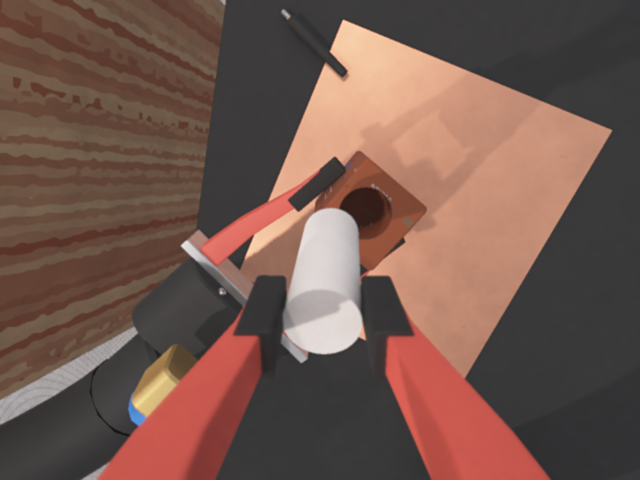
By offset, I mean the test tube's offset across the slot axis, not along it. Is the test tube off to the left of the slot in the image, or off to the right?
It's off to the left.
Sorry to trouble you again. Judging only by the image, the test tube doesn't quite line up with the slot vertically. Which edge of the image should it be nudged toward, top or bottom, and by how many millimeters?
Top, 2.7 mm
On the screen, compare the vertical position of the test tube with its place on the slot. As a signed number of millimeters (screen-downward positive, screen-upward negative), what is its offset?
+2.7 mm
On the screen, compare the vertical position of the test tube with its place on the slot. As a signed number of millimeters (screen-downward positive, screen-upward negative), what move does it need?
-2.7 mm
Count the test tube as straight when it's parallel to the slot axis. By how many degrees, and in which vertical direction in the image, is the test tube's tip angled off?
9° up
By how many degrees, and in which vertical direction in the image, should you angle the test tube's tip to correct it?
9° down
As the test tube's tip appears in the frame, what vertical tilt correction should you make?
Tip tilted down
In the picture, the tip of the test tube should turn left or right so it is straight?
left
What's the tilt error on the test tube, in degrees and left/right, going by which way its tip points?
3° right
